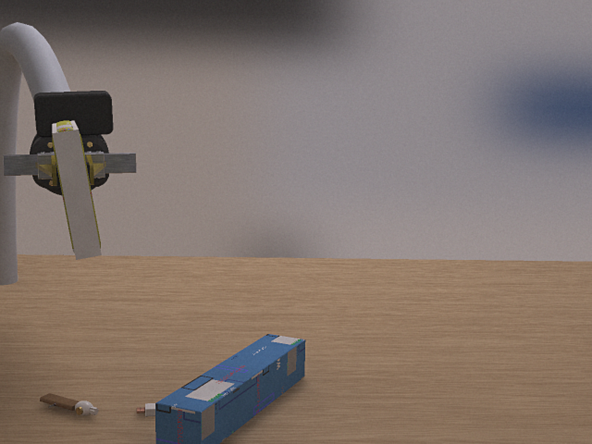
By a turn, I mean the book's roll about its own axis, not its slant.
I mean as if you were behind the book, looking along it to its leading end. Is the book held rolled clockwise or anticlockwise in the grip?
clockwise
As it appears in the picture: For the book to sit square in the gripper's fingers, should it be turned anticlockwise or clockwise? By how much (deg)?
8° clockwise
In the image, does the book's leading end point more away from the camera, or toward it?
toward
